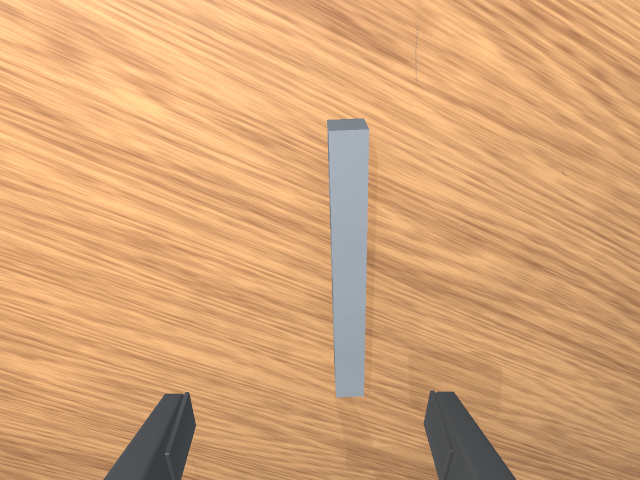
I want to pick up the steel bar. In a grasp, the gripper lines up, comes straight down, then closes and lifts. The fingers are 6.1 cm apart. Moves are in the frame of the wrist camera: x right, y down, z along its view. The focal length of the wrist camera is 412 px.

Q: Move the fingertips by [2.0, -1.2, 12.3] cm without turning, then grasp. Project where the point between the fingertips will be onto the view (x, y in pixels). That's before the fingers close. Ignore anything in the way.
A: [351, 297]

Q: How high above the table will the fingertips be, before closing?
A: 3.3 cm

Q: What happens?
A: The fingers miss it, and close on air.

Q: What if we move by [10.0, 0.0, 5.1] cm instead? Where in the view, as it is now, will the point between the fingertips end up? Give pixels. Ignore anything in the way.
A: [573, 353]

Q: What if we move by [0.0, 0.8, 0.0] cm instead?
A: [310, 439]
